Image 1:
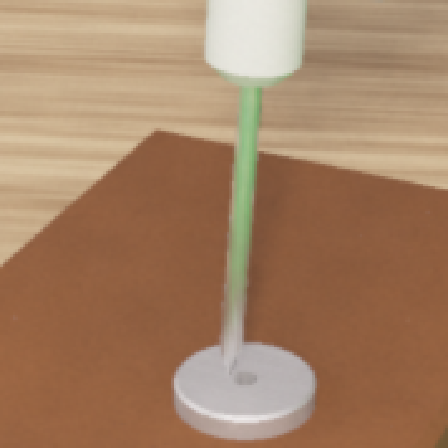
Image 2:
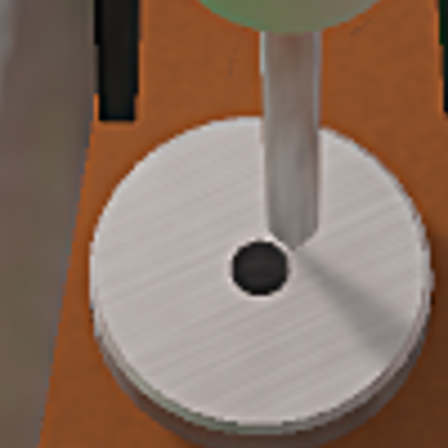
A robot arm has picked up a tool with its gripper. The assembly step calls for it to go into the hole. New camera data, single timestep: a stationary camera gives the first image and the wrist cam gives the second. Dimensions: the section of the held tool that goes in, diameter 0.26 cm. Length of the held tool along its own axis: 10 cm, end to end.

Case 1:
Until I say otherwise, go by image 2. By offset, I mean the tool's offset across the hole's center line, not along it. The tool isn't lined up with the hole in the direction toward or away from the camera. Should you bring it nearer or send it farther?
Nearer
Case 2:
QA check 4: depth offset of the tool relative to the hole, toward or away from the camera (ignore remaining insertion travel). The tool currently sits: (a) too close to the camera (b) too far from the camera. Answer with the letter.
b
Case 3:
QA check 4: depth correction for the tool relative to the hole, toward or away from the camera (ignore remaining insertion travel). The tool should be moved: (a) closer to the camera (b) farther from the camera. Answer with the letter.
a
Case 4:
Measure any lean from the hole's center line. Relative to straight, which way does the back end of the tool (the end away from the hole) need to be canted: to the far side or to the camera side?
Far side
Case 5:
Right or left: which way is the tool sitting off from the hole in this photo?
right
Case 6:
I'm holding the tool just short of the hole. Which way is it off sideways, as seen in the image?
Right.
